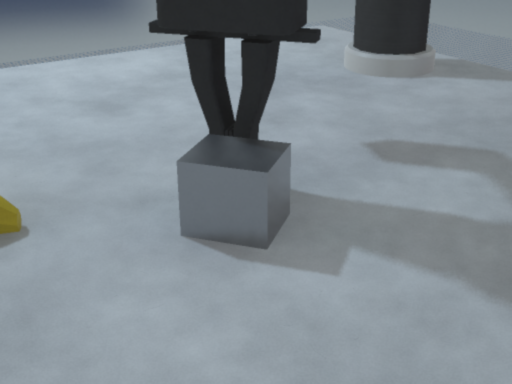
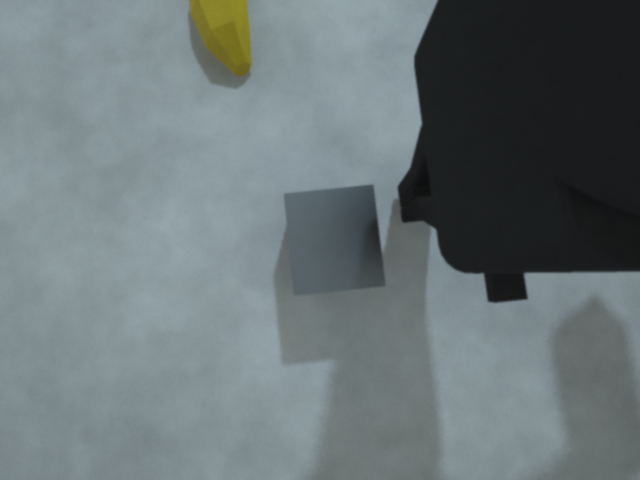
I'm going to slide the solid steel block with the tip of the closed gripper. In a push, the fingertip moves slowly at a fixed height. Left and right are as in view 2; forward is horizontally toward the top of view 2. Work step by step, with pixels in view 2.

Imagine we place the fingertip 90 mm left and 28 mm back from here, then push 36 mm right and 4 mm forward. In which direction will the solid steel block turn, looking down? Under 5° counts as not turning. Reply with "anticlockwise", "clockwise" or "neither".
Center of mass: (332, 243)
Path: (253, 253) to (319, 246)
The line of the push goes through the center of mass.
That leaves almost no lever to turn it.
Answer: neither
